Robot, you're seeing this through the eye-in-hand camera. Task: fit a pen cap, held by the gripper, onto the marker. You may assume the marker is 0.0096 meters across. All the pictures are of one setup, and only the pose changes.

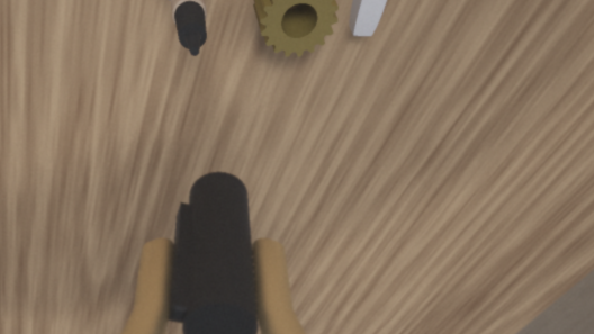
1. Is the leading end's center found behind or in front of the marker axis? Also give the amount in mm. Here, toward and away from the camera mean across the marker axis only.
in front, 4.7 mm
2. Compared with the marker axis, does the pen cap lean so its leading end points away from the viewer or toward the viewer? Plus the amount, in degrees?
away, 10°
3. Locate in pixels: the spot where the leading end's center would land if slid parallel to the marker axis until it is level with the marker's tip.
[194, 36]
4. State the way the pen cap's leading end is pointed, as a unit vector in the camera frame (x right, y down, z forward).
[0.00, -0.68, 0.74]

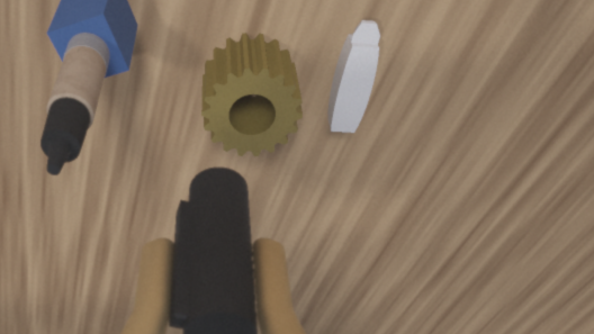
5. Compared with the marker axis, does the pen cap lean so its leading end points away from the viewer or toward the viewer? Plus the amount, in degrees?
0°
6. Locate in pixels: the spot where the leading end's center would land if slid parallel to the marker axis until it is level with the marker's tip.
[218, 189]
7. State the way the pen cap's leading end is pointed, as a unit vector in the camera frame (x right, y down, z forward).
[0.00, -0.74, 0.68]

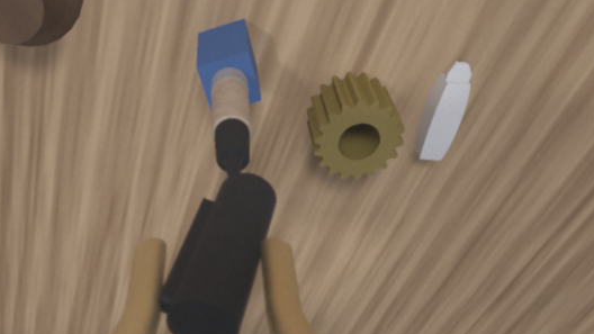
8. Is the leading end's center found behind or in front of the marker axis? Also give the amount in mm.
in front, 5.3 mm
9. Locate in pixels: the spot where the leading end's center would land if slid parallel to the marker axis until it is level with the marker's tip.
[244, 156]
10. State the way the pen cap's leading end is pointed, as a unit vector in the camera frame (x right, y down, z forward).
[0.24, -0.66, 0.71]

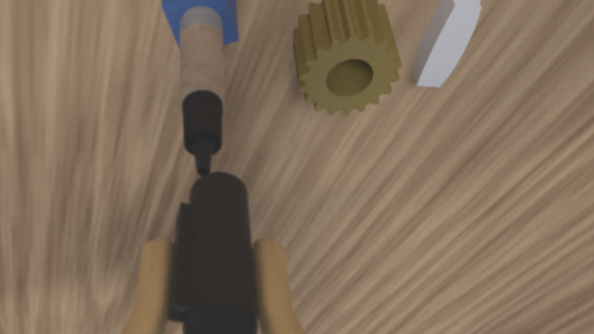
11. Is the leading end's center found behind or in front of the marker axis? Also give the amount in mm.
behind, 1.8 mm
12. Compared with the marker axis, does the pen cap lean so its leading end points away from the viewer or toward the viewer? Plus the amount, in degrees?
away, 16°
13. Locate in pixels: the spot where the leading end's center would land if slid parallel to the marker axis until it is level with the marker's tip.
[218, 177]
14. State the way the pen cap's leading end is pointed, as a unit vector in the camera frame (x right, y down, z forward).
[0.00, -0.68, 0.74]

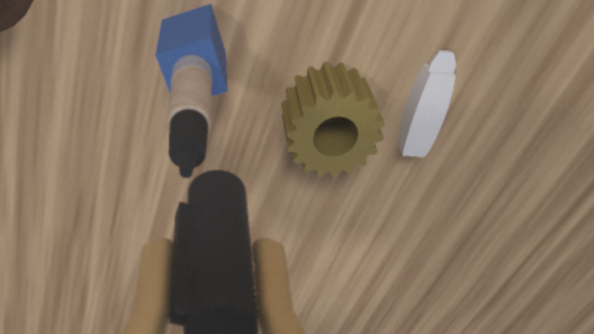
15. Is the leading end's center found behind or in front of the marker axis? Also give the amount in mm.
behind, 2.0 mm
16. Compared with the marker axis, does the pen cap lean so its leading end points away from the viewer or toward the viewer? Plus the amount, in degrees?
toward, 2°
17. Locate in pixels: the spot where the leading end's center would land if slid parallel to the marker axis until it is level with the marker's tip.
[216, 181]
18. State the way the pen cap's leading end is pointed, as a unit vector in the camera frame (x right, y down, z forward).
[-0.01, -0.70, 0.71]

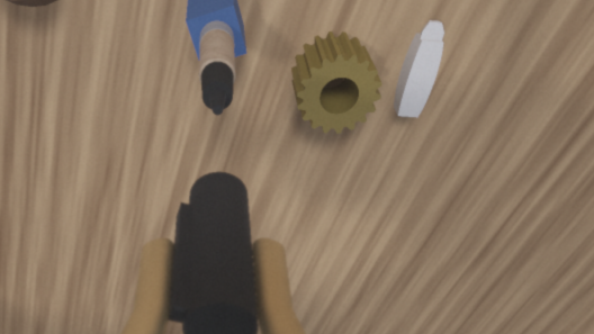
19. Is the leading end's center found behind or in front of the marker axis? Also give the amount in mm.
0.0 mm
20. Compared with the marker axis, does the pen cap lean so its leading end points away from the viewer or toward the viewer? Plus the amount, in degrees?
0°
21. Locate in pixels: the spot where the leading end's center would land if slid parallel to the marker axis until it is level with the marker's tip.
[217, 110]
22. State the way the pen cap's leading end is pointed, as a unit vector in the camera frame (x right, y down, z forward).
[0.00, -0.68, 0.74]

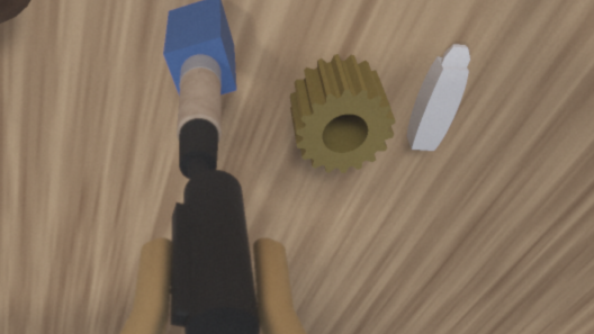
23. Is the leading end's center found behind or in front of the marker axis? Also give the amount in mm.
behind, 0.1 mm
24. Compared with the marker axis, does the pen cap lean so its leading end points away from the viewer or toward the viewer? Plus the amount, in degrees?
away, 2°
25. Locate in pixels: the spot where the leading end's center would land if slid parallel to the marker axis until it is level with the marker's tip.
[212, 189]
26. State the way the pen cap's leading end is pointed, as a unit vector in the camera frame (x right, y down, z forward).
[-0.04, -0.70, 0.71]

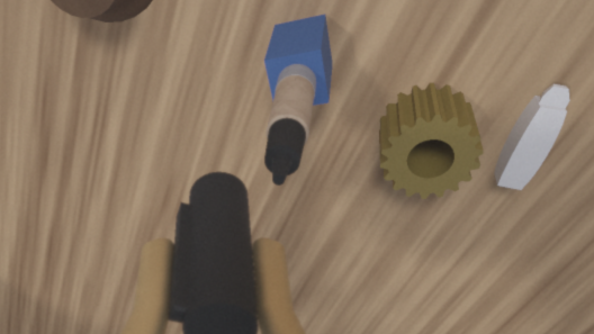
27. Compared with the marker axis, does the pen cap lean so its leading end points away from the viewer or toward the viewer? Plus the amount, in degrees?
away, 2°
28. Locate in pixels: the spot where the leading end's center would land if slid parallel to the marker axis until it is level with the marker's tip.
[227, 168]
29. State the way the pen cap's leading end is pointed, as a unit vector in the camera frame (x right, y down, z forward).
[0.00, -0.68, 0.74]
